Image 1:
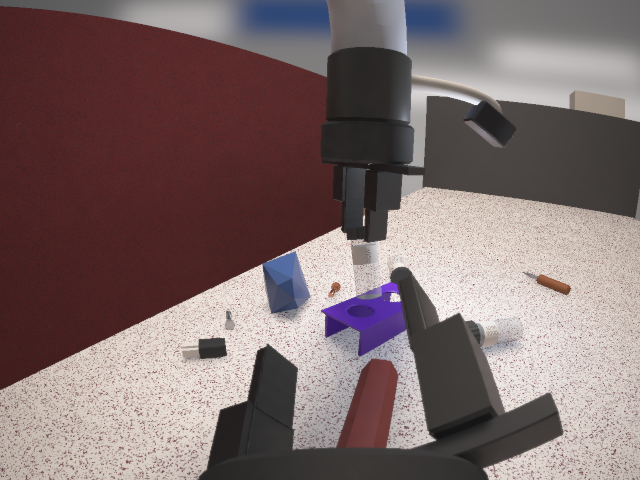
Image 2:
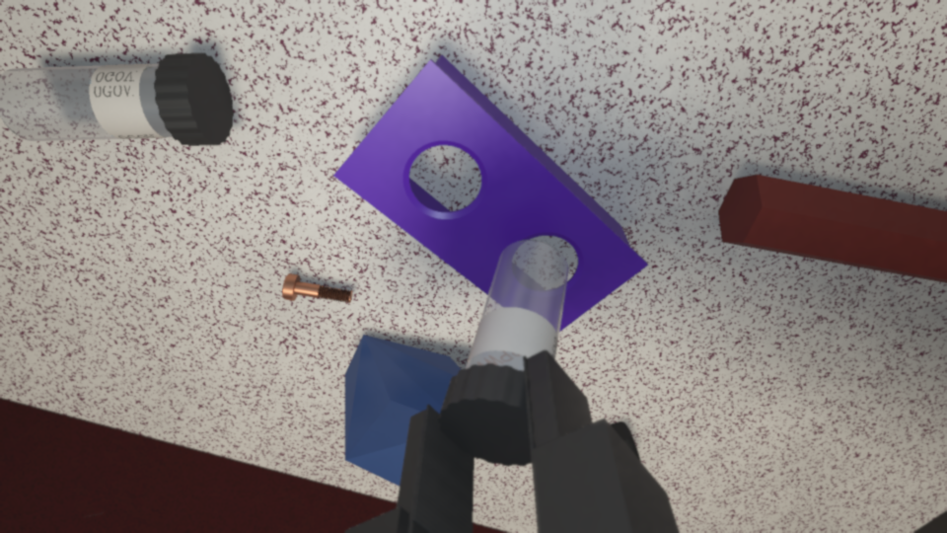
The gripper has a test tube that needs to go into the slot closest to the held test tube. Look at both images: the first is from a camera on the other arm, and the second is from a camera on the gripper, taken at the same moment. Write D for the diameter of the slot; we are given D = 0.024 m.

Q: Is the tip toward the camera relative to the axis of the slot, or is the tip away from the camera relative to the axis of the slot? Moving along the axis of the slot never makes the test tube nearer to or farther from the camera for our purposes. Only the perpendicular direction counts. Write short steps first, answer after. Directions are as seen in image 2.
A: Image 2: tip at (533, 265), slot at (544, 266)
Image 1: tip at (369, 296), slot at (360, 310)
Let g be the gap along the axis, d the offset away from image 2's camera, and s the offset to the right in image 2
s ≈ -3.8 mm
In image 2 it looks -0.7 mm out along the axis: 0.55 g + 0.84 d + 0.02 s = -0.7
In image 1 it looks 13.1 mm out along the axis: 0.89 g - 0.11 d - 0.44 s = 13.1
Solving: g = 11.8 mm, d = -8.5 mm
Answer: Toward

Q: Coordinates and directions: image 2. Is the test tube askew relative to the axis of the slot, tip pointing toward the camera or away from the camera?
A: Toward

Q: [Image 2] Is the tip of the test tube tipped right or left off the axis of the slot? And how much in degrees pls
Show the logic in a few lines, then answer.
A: Tip at (533, 265)
50 mm back along its center line: (505, 387)
If it were straight, that would be at (548, 370)
The difference has a component of 45.4 px left
At about 3.83 px/mm, that's 45.4 / 3.83 = 11.9 mm
Its tail end leans asin(11.9 / 50) = 14° that way, so its tip points right
Answer: 14 degrees right

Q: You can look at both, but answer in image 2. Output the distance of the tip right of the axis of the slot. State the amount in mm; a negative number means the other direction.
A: -3.8
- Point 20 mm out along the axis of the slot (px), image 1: (361, 290)
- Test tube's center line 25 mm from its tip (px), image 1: (366, 269)
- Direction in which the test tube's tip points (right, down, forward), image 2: [0.23, -0.64, 0.73]
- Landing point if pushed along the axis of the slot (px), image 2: (531, 247)
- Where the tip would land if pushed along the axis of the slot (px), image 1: (368, 308)

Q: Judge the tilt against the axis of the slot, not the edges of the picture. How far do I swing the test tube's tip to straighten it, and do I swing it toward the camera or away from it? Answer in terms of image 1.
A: 12°, away from the camera

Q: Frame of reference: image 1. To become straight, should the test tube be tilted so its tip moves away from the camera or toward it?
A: It should be tilted so its tip moves away from the camera.
